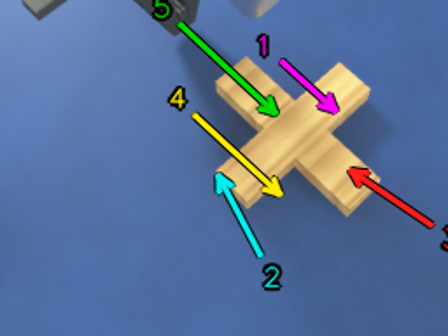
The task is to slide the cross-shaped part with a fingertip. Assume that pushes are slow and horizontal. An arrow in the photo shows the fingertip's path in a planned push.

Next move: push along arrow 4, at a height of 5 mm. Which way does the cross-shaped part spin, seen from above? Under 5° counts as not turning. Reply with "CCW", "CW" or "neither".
CCW
